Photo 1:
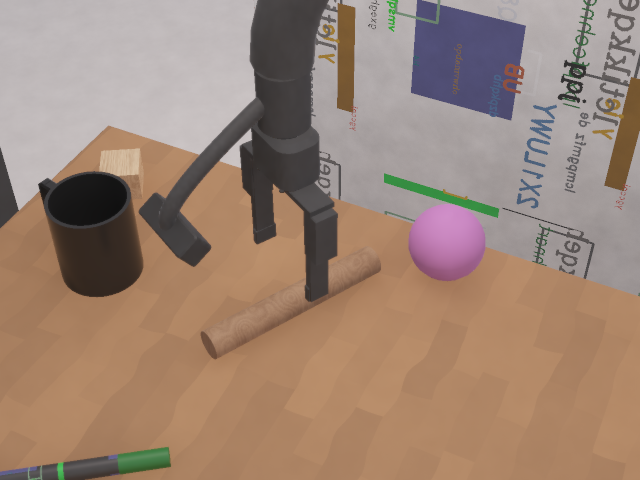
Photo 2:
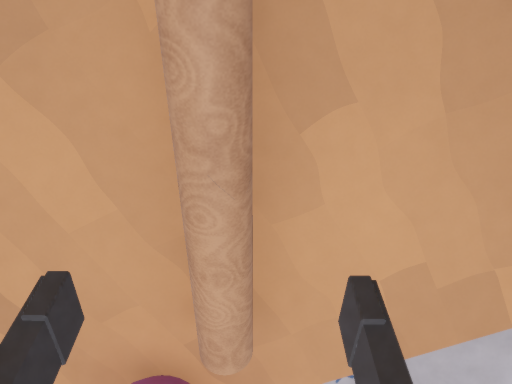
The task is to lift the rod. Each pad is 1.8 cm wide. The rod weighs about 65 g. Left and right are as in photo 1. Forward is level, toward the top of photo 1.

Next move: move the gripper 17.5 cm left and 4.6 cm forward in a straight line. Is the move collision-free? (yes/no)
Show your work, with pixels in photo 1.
Path of the gripper's tip: (290, 266) to (100, 231)
Height above the table: 5.8 cm to 5.8 cm
After 11.4 cm, a finger hits the mug at (130, 192).
Answer: no
